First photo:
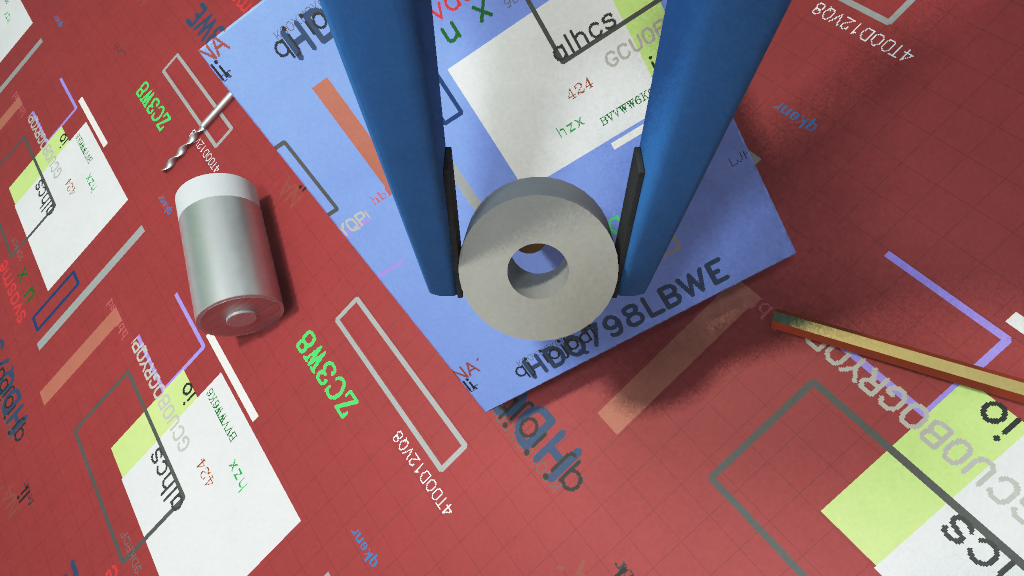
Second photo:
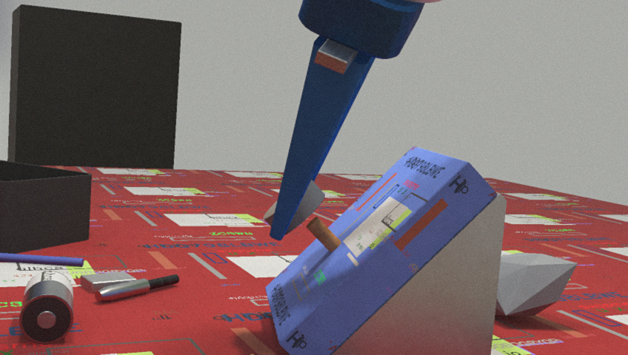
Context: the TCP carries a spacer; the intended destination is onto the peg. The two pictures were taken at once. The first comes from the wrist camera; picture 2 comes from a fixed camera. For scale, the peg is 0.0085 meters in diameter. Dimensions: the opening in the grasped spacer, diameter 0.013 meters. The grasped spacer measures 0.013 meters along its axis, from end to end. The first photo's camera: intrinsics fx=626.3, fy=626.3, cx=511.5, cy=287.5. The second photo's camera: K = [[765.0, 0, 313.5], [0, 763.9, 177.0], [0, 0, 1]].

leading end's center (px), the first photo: [538, 247]
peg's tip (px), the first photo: [529, 237]
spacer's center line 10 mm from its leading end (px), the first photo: [538, 265]
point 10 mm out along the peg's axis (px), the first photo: [530, 253]
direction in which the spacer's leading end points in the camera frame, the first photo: [0.04, -0.44, 0.90]
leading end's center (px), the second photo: [302, 215]
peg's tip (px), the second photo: [311, 222]
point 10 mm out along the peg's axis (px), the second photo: [299, 209]
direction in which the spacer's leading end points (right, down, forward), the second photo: [0.67, 0.73, 0.14]
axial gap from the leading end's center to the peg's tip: 6.7 mm
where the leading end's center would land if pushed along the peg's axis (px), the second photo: [310, 223]
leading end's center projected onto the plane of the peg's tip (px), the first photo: [537, 237]
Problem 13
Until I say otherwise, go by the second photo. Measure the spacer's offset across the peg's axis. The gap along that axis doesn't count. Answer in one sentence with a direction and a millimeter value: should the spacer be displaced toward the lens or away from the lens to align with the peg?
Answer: It should be displaced 1.6 mm away from the lens.
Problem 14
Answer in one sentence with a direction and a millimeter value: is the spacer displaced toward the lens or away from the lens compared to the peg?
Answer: It is displaced 1.6 mm toward the lens.
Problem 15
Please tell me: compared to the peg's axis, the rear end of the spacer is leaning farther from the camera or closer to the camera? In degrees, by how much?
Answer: 1.8° farther
